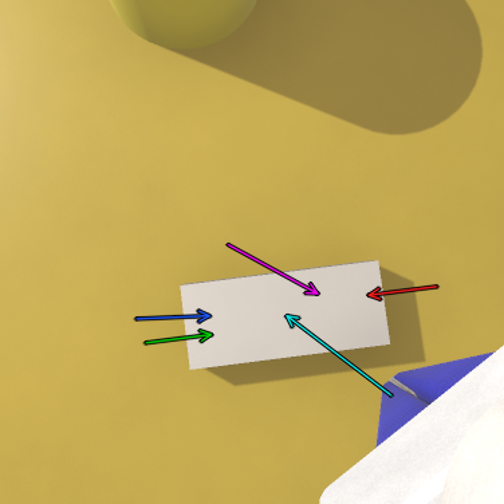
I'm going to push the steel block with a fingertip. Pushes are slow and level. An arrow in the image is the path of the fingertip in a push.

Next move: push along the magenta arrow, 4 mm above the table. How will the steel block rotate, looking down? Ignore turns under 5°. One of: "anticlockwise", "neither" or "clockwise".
clockwise
